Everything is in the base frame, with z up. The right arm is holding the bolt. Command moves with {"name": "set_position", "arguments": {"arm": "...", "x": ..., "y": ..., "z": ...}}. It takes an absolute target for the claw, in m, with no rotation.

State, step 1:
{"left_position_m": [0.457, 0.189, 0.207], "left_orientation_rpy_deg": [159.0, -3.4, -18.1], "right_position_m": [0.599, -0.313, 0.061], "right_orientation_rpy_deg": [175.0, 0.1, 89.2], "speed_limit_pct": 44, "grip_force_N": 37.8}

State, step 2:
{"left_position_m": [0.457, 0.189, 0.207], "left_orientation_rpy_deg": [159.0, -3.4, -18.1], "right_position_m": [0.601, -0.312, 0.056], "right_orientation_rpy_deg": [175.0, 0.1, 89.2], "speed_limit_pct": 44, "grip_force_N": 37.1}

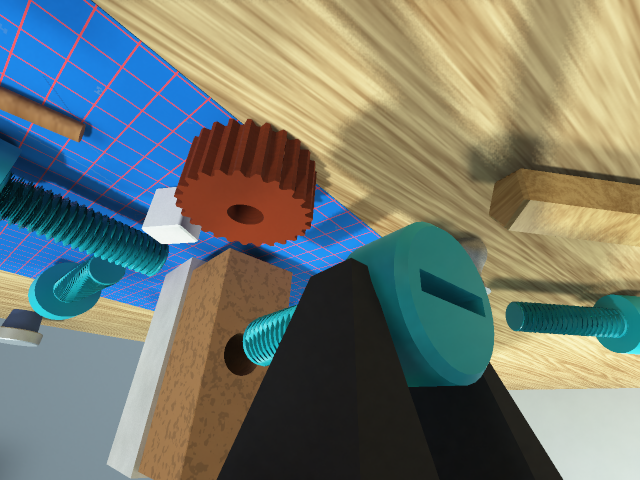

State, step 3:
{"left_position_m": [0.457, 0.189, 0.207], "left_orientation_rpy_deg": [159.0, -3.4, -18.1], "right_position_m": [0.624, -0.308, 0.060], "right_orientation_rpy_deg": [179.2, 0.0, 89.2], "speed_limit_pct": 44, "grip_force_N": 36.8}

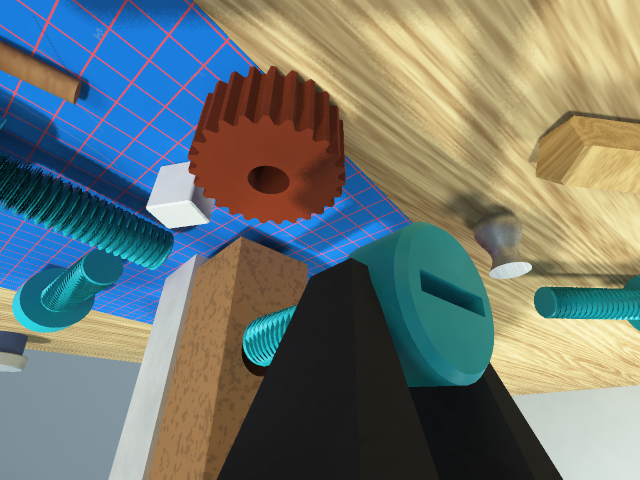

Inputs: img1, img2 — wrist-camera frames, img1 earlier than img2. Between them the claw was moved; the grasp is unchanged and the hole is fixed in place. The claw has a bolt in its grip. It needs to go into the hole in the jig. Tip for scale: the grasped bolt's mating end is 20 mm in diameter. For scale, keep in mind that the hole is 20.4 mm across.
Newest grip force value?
36.8 N

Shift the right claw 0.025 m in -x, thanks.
{"name": "set_position", "arguments": {"arm": "right", "x": 0.599, "y": -0.308, "z": 0.060}}
